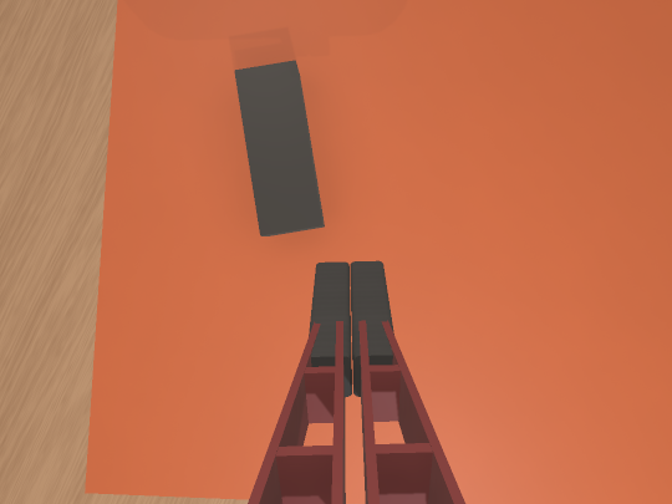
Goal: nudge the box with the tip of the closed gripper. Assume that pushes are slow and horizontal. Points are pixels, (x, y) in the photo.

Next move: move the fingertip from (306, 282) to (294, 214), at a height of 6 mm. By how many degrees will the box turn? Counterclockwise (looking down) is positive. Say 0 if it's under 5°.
0
